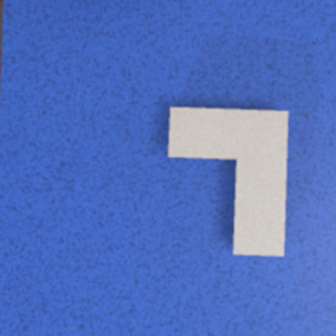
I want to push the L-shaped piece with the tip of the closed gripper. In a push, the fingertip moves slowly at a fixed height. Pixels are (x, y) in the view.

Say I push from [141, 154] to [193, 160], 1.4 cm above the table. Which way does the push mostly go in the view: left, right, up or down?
right

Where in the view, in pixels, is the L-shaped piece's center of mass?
[242, 165]

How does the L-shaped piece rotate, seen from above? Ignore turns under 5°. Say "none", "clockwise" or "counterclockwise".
none
